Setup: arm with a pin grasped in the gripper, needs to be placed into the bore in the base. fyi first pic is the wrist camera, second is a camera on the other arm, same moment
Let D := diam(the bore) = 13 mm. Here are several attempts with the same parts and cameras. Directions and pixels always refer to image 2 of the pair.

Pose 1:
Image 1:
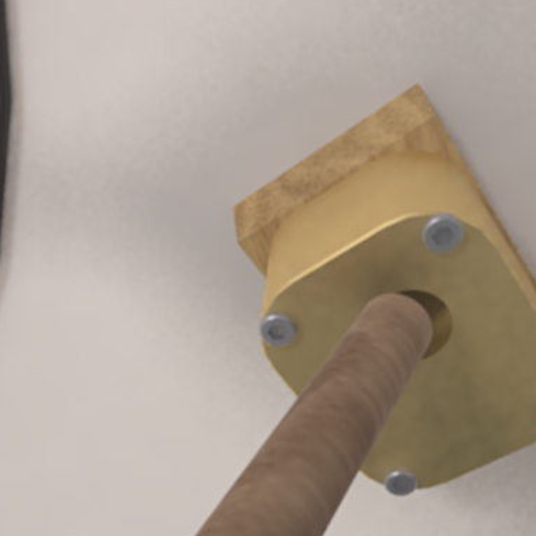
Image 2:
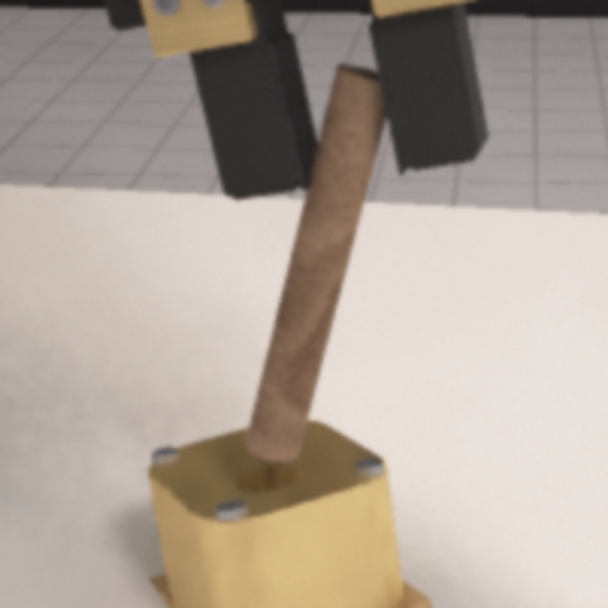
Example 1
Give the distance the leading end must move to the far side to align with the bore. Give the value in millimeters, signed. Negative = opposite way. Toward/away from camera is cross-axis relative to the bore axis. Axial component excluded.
+5

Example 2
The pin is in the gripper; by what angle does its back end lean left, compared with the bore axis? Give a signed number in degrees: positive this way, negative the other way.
-20

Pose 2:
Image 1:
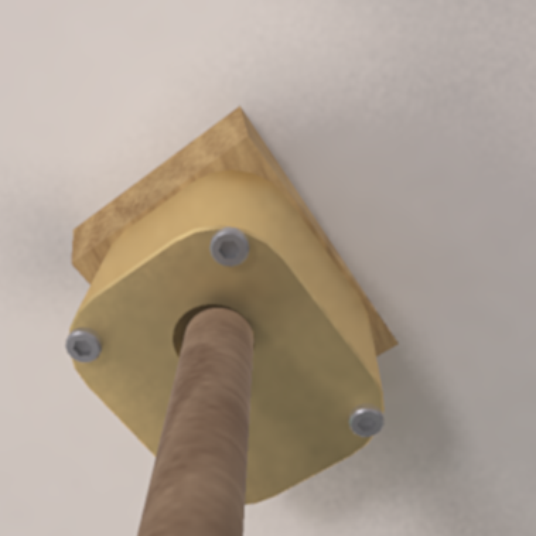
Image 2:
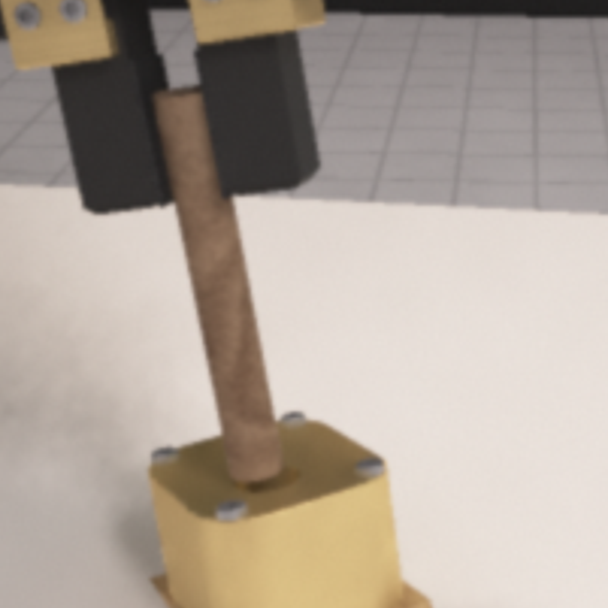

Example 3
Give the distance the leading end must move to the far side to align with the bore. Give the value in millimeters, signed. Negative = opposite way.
+1

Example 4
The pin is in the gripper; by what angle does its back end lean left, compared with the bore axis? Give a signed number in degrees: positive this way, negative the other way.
+2

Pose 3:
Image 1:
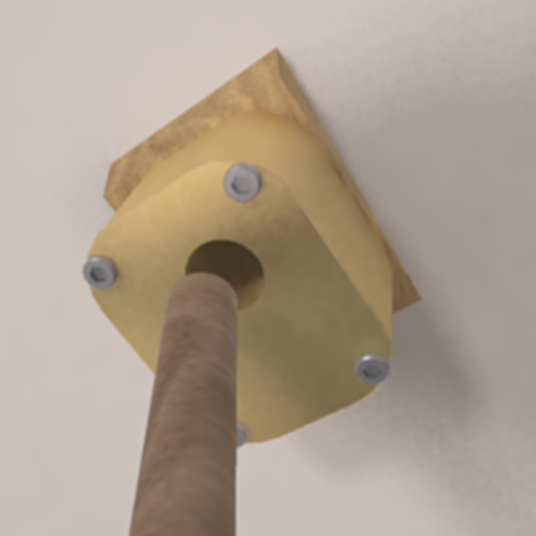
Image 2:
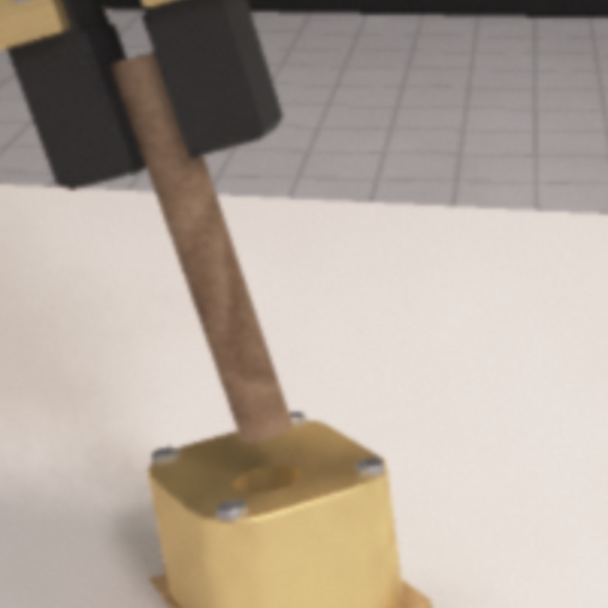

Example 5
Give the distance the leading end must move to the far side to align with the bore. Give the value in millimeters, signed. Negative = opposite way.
+1

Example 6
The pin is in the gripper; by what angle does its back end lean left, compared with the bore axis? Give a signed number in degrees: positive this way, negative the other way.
+9

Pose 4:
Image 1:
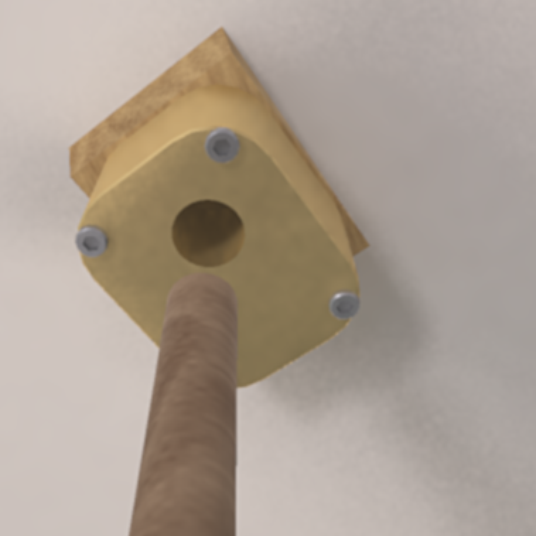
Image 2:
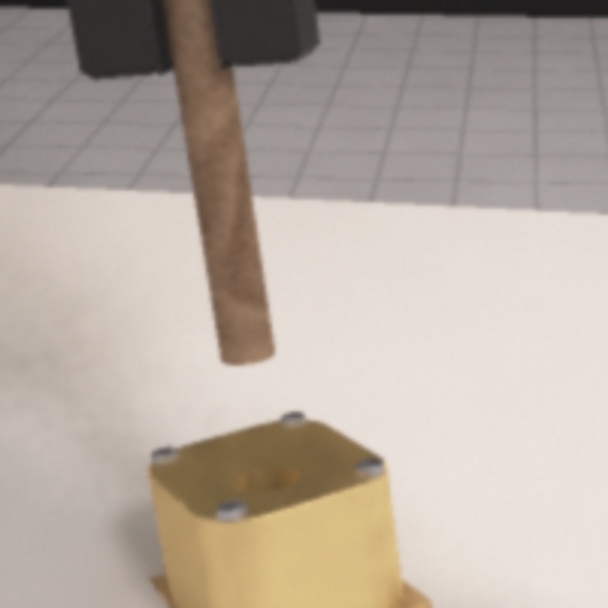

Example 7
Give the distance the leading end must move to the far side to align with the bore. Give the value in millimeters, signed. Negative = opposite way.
0

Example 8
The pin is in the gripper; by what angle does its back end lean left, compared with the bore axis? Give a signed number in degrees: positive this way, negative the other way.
0
